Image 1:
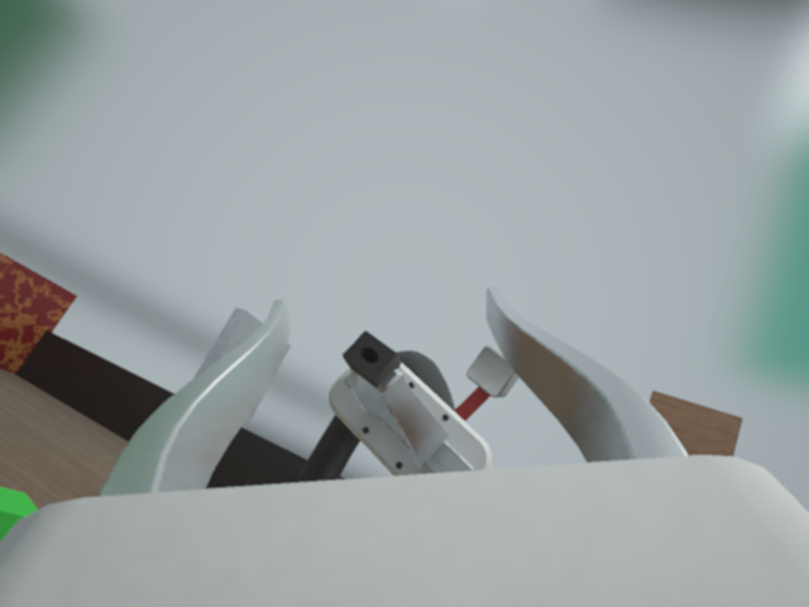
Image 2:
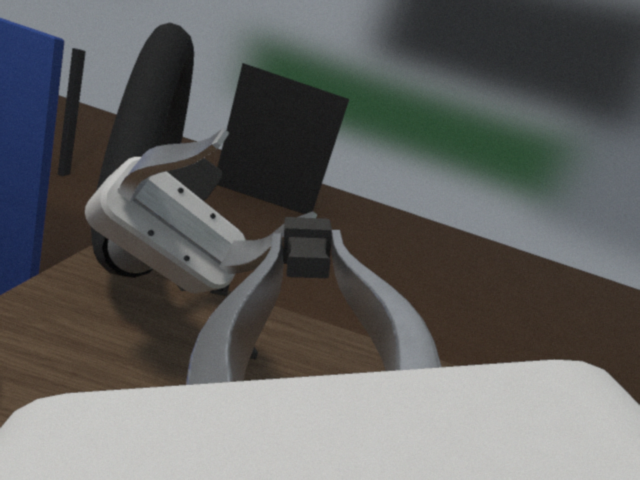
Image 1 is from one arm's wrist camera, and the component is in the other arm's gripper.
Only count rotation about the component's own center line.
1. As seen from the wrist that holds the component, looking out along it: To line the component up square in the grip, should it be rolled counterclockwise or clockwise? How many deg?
6 degrees counterclockwise
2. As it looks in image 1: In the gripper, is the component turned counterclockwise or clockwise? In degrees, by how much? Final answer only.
6 degrees counterclockwise
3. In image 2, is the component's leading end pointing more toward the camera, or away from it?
Away
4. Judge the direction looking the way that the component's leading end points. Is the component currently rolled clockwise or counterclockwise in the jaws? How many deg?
6 degrees clockwise
